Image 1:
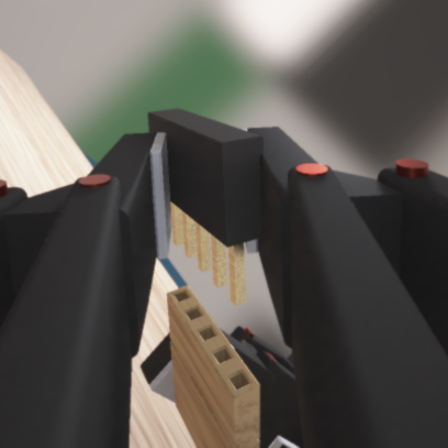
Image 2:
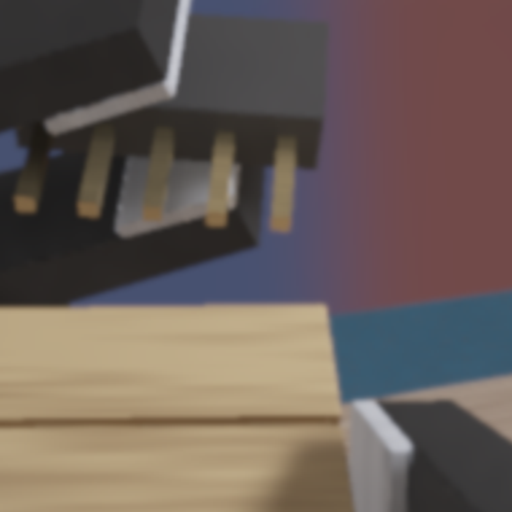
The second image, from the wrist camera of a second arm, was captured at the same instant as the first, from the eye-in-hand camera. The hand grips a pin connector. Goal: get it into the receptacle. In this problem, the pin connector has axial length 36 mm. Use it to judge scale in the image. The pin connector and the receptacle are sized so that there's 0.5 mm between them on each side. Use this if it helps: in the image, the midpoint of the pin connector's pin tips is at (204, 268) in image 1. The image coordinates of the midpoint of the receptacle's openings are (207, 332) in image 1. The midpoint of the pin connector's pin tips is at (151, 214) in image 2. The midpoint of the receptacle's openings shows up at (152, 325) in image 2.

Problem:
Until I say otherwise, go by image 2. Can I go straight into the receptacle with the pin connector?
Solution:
Not yet. Tilt the pin connector's tail end 7 degrees left and 3 degrees to the far side, pivoting on its leading end. Then push it straight in.

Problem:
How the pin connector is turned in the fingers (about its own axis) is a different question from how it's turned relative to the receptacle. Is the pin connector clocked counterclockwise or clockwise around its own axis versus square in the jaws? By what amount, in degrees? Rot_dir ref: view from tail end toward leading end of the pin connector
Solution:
25 degrees counterclockwise

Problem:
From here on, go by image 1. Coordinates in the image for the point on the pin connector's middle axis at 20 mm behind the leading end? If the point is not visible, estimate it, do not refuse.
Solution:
(200, 189)

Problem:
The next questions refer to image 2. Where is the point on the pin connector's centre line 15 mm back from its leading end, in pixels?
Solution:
(165, 135)

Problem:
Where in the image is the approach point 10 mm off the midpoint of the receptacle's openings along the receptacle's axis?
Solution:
(151, 265)

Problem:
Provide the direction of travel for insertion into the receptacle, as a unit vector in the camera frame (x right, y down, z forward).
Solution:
[0.01, 0.77, -0.64]

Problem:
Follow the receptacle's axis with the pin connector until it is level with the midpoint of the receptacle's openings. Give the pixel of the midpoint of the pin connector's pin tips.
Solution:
(153, 324)

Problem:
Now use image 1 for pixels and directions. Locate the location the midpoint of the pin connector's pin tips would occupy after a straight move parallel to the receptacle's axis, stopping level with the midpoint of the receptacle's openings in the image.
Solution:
(207, 331)
